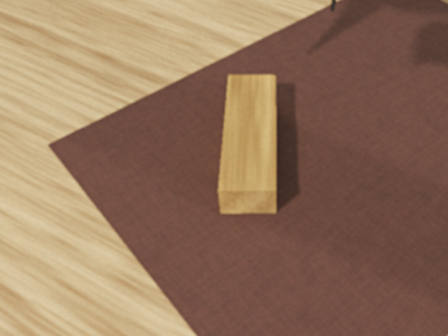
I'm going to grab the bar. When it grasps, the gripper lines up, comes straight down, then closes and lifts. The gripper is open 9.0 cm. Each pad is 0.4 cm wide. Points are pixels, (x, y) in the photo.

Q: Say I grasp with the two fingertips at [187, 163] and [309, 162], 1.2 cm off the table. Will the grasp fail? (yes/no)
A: no
